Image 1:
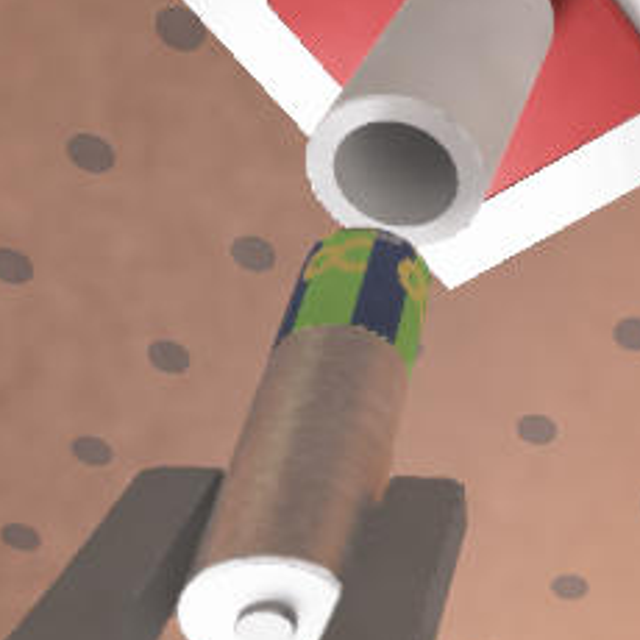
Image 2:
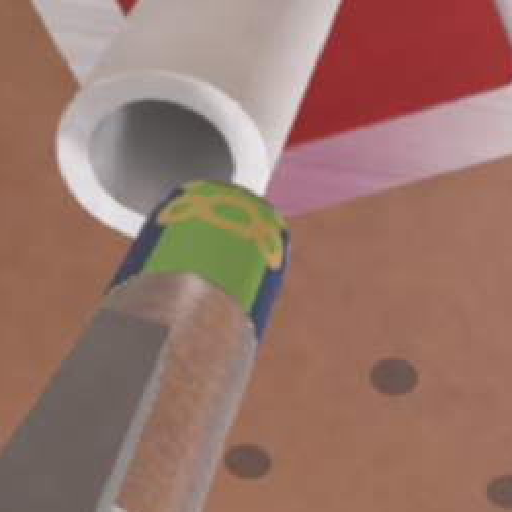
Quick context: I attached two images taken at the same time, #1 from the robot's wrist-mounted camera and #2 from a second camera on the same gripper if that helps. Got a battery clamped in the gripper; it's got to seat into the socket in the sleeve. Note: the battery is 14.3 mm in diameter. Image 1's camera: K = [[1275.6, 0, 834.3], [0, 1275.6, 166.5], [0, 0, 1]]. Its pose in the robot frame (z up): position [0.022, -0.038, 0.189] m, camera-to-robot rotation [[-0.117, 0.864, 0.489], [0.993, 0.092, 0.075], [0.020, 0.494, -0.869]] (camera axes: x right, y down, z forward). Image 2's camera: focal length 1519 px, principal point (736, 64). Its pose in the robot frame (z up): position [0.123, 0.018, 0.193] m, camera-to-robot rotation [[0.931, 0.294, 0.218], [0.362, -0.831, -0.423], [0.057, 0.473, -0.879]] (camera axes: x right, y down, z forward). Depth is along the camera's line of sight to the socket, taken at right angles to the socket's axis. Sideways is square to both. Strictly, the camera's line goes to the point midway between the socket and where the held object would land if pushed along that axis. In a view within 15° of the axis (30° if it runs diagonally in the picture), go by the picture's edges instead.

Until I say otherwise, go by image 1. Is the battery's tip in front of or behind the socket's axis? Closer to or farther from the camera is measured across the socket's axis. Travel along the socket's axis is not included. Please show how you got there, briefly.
Image 1: tip at (367, 276), socket at (396, 175)
Image 2: tip at (217, 243), socket at (162, 161)
Let g be the gap along the axis, d the offset away from image 1's camera, and s the offset to the right in image 1
s ≈ 2.6 mm
In image 1 it looks 11.9 mm out along the axis: 0.56 g + 0.83 d - 0.01 s = 11.9
In image 2 it looks 8.4 mm across the axis (right is positive): 0.97 d + 0.26 s = 8.4
Solving: g = 9.5 mm, d = 8.0 mm
=> Behind
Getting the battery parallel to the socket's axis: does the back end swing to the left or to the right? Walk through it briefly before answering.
Tip at (367, 276)
50 mm back along its center line: (268, 618)
If it were straight, that would be at (188, 618)
The difference has a component of 70.7 px to the right
At about 12.48 px/mm, that's 70.7 / 12.48 = 5.7 mm
Its back end leans asin(5.7 / 50) = 7° that way, so its tip points to the left
=> Left
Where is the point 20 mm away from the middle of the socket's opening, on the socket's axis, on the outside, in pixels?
(343, 268)
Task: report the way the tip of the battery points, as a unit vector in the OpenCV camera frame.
[-0.15, -0.50, 0.85]
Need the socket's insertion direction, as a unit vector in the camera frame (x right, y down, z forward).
[-0.02, -0.49, 0.87]
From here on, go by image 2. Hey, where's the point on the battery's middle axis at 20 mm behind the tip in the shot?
(168, 350)
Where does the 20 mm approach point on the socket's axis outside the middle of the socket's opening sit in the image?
(102, 275)
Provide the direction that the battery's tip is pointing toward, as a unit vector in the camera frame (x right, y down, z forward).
[-0.10, -0.36, 0.93]
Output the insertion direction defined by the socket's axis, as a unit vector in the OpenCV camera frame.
[-0.06, -0.47, 0.88]
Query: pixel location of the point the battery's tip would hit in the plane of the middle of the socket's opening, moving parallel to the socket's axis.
(239, 191)
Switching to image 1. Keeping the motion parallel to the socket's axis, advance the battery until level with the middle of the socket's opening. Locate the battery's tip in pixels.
(390, 232)
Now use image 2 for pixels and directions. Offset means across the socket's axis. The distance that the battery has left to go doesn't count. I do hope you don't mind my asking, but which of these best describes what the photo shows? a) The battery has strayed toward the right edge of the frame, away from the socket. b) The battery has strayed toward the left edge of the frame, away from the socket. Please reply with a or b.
a
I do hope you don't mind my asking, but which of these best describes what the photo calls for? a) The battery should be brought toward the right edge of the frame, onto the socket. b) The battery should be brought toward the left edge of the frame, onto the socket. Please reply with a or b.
b
